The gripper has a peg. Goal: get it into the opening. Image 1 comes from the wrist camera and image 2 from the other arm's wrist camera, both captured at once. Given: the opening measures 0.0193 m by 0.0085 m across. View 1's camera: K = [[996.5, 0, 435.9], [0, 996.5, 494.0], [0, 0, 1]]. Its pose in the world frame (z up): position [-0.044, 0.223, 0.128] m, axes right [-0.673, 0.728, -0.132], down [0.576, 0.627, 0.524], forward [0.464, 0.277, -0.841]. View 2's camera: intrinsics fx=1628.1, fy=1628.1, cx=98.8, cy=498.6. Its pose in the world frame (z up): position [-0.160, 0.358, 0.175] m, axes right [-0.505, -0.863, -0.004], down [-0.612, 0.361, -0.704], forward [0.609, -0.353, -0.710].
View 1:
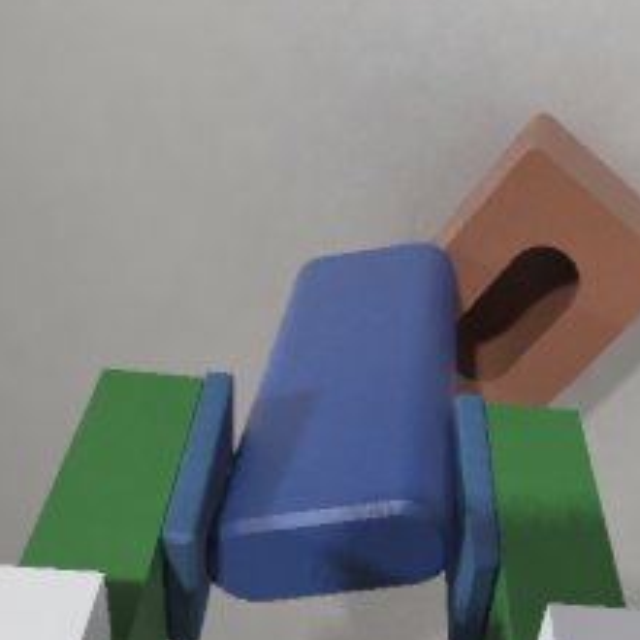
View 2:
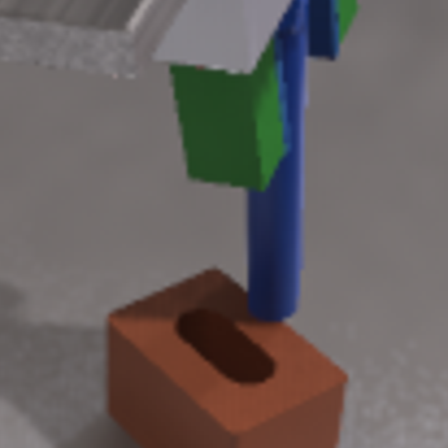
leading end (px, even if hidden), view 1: (374, 279)
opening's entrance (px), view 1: (510, 316)
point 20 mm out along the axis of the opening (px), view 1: (496, 392)
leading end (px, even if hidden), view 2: (275, 282)
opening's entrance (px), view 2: (224, 346)
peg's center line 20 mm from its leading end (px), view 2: (275, 181)
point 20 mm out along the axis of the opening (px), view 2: (231, 235)
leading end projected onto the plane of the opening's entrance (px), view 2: (274, 288)
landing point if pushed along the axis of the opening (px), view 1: (376, 276)
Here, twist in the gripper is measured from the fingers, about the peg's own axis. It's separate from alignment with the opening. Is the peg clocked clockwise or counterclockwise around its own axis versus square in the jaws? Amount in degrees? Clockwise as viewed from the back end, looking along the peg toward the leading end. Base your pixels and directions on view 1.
counterclockwise, 16 degrees
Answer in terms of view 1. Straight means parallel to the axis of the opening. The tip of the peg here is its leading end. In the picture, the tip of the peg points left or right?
left
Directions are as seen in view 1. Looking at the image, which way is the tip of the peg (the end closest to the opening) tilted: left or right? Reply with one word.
left
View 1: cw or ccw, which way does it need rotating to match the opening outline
ccw
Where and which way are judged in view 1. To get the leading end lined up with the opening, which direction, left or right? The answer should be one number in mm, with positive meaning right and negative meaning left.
16.1
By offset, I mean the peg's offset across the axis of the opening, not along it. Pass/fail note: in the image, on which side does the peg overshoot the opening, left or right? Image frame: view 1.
Left
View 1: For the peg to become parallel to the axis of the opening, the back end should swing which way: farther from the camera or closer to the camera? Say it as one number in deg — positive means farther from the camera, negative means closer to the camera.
0
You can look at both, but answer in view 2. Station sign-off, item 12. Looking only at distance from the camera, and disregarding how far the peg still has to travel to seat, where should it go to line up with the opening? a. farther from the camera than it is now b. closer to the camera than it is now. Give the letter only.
b
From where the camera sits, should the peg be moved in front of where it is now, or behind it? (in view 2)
in front
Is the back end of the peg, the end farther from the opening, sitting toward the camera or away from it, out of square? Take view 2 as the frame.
Toward the camera
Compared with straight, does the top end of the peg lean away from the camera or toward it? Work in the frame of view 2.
toward
